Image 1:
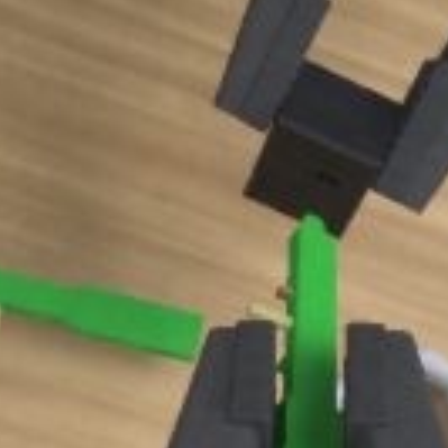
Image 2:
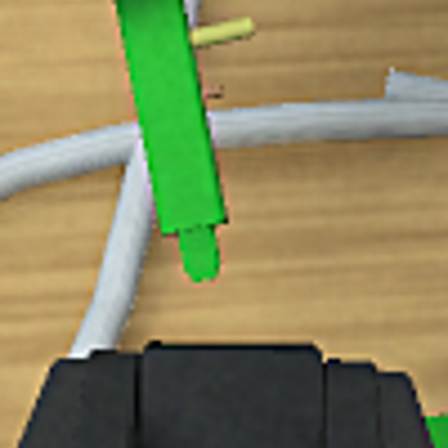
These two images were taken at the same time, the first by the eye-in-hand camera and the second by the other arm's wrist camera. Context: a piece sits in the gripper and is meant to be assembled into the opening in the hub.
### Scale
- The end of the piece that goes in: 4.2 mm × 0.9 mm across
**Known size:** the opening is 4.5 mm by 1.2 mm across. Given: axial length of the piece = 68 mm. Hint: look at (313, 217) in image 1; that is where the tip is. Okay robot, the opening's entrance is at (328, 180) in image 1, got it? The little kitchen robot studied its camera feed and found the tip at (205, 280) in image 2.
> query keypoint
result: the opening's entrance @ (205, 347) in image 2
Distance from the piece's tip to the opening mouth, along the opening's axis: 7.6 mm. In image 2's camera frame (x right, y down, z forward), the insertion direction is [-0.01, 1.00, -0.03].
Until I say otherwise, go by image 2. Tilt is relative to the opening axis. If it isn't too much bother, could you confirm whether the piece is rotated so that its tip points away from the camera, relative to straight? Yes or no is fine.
Yes

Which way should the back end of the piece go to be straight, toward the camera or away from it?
Away from the camera, by 5°.

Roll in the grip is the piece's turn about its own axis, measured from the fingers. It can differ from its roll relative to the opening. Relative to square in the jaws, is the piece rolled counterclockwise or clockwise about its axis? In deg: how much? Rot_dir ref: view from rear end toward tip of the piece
Unclear from this view: probably between 63 degrees clockwise and 22 degrees clockwise. A closer look or another angle would help.

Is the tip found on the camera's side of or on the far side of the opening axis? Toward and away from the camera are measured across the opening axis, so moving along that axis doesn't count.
far side

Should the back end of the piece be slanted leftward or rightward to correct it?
It should be slanted rightward.

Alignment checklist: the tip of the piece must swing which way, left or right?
left

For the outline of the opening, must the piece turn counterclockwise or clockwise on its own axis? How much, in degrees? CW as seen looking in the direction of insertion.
Hard to tell from this view: somewhere between 11 degrees clockwise and 31 degrees counterclockwise. A closer look or another angle would help.
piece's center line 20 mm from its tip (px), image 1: (311, 304)
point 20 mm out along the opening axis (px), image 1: (299, 260)
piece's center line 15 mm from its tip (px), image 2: (178, 145)
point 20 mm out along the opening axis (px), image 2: (206, 165)
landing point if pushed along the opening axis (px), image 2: (204, 349)
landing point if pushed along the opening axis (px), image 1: (324, 188)
